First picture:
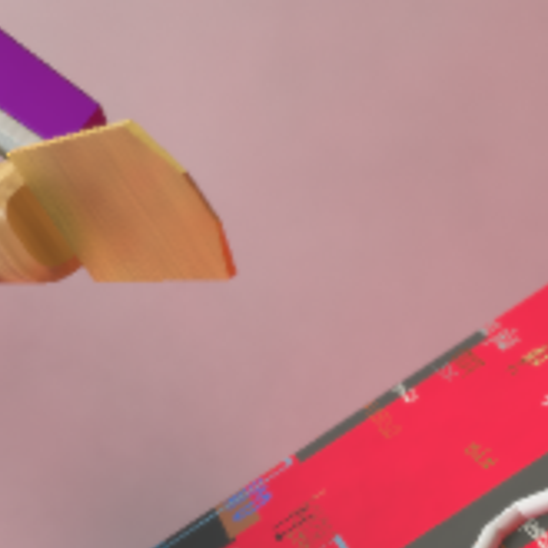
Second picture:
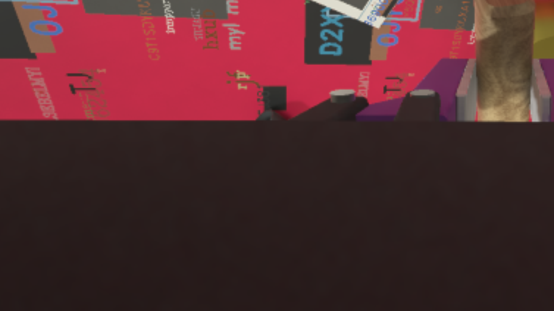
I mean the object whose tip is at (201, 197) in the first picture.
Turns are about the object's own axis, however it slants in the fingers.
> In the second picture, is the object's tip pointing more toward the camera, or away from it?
Away

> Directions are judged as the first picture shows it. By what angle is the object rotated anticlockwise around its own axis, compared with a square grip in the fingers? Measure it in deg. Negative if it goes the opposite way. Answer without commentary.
-15

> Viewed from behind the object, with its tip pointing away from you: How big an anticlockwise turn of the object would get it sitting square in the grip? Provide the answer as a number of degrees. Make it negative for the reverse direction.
-15

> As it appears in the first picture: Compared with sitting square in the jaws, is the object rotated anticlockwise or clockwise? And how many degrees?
Clockwise, 15°

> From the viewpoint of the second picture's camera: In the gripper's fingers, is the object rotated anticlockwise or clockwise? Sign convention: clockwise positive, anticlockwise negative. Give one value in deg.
-15
